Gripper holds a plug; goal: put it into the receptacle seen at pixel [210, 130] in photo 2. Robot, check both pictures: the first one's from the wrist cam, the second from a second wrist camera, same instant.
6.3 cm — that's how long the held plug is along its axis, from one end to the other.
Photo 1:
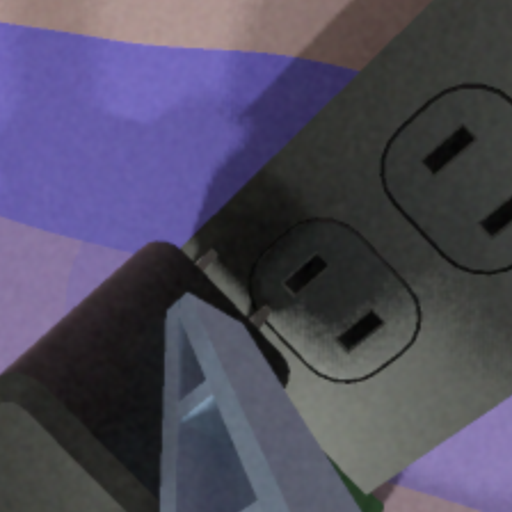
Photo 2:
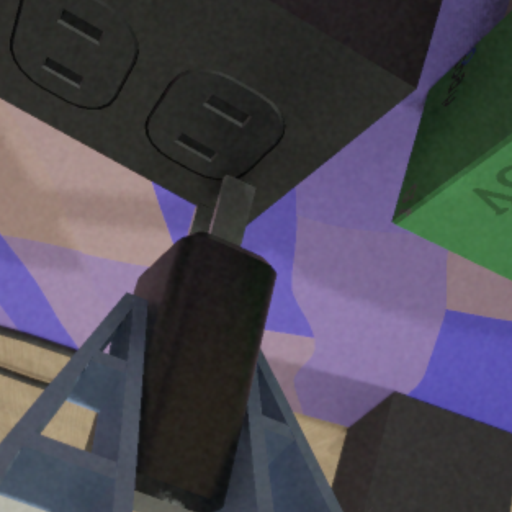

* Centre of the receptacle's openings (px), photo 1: [332, 303]

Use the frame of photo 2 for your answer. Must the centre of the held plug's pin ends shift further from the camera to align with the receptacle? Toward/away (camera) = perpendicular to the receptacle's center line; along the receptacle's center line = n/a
No

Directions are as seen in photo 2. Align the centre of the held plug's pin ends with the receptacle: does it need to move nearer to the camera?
Yes
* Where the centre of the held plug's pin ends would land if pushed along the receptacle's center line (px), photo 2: [227, 188]
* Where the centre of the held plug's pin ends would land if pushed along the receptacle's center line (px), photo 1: [233, 286]
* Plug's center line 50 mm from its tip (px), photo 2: [160, 431]
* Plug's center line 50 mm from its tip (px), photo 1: [102, 447]

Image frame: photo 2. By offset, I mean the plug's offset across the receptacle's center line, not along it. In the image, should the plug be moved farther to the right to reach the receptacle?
No

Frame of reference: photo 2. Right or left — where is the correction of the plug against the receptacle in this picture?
Left
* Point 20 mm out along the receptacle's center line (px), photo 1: [310, 349]
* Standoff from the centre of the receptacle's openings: 2 mm

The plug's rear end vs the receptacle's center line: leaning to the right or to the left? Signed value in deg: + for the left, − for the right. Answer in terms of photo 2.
-5.5

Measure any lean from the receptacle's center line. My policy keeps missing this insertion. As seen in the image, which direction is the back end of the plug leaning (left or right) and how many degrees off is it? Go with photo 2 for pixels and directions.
Right, 5.5 degrees
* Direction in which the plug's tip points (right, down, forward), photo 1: [0.38, -0.45, 0.81]
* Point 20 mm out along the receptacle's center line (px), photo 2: [173, 217]
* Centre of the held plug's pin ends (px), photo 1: [230, 289]
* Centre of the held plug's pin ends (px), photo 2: [224, 195]

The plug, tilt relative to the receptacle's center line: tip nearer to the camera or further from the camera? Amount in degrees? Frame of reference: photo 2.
Nearer, 1.0°

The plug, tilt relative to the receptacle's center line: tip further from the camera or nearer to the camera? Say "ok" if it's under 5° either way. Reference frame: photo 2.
ok
